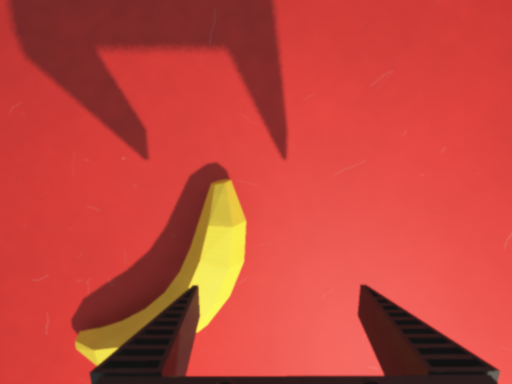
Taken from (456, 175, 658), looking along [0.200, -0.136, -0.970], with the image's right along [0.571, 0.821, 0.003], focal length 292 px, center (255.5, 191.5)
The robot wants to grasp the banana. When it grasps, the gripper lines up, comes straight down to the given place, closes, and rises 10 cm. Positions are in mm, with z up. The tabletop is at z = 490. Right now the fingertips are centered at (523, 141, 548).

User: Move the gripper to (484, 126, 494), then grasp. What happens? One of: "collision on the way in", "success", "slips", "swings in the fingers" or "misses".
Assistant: success
